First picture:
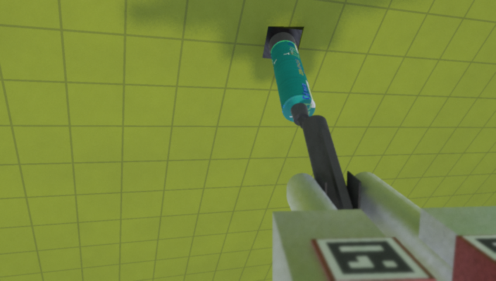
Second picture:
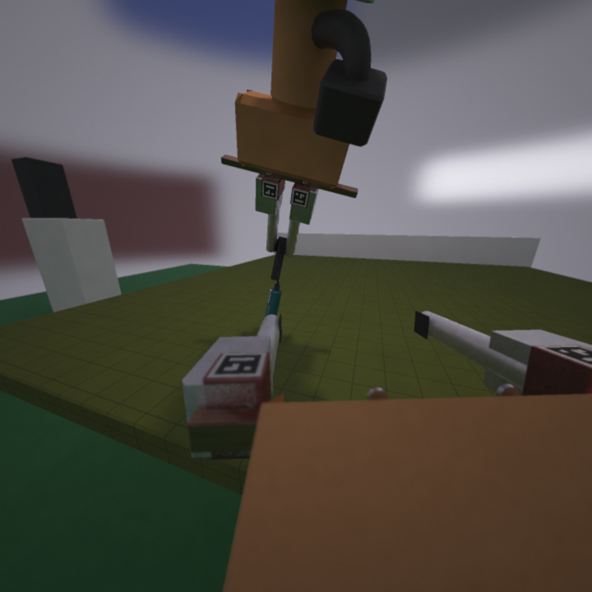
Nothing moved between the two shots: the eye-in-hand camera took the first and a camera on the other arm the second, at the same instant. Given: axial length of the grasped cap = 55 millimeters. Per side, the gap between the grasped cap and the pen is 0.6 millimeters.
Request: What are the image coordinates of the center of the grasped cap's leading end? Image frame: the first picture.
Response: (314, 123)
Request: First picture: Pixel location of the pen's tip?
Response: (303, 126)
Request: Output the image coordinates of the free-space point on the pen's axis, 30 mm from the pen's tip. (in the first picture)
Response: (315, 172)
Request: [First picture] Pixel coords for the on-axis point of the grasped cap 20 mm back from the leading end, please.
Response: (323, 156)
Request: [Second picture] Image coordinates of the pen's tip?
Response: (278, 281)
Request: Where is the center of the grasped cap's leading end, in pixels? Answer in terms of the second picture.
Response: (274, 279)
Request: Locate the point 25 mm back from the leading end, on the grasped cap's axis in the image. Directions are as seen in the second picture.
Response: (278, 260)
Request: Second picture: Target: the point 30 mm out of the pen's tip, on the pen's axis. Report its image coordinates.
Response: (282, 258)
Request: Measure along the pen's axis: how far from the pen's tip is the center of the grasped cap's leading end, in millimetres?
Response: 2 mm
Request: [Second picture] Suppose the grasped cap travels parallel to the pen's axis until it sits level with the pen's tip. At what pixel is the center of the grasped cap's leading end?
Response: (274, 280)
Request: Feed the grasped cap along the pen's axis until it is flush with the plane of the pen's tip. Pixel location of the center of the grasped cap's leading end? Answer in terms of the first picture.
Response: (313, 121)
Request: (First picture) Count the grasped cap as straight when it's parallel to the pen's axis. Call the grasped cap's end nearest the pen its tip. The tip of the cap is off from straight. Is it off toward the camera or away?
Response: toward
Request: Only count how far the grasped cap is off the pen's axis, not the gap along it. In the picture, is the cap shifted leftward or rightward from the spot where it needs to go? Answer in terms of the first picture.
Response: It's shifted rightward.
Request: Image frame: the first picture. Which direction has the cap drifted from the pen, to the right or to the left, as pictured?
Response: It has drifted to the right.
